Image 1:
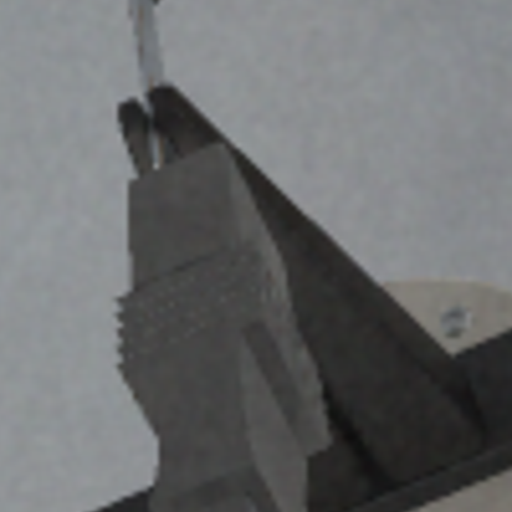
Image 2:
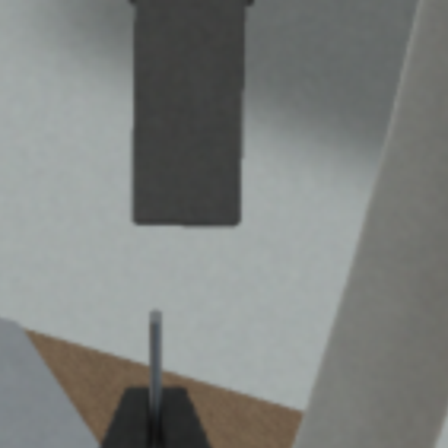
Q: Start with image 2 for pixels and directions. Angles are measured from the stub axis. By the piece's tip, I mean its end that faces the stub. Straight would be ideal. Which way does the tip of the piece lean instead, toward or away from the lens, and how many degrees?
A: Toward the lens, 9°
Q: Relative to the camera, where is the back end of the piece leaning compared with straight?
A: Away from the camera
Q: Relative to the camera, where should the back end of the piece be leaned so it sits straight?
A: Toward the camera
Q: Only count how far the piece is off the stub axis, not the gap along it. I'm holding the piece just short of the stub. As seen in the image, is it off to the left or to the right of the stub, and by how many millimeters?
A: To the right, 3 mm
